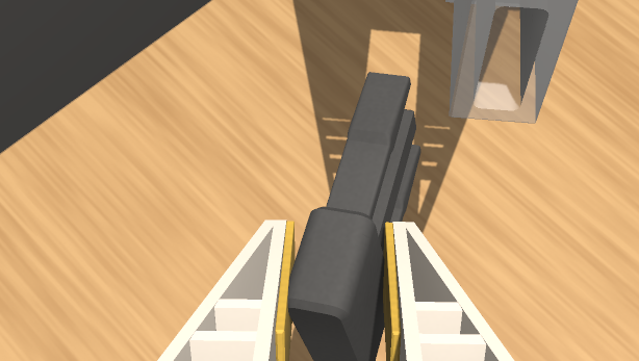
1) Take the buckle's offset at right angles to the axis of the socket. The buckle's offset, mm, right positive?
-18.0 mm
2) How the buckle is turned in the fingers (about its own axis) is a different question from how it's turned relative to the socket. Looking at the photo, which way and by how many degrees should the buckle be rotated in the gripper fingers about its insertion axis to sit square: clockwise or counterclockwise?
clockwise, 10°
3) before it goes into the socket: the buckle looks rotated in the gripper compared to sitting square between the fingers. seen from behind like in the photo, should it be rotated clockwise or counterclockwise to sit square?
clockwise
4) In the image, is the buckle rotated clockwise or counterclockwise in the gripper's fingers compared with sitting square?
counterclockwise
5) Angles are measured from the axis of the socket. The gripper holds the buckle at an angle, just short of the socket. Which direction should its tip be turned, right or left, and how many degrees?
Left, 10 degrees
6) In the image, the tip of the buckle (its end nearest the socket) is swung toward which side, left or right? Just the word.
right
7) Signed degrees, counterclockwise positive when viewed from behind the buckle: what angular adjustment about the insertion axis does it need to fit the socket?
-10
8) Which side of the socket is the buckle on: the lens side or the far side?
the far side
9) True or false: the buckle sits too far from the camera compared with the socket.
True
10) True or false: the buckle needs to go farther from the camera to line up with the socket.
False
